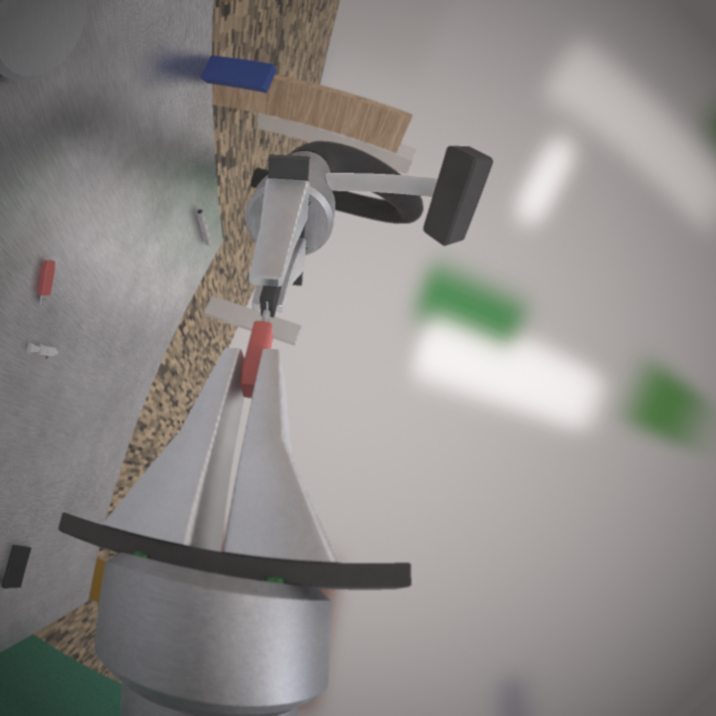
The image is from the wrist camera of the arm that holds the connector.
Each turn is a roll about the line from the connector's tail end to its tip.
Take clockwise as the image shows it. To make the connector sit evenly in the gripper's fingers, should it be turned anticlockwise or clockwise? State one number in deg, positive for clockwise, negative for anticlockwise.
-7.7

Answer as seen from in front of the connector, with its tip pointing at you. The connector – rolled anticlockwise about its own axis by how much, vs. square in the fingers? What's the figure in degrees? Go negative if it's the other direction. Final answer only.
7.7

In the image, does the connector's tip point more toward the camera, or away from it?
away

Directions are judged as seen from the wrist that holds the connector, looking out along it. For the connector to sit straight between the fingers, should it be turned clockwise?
no
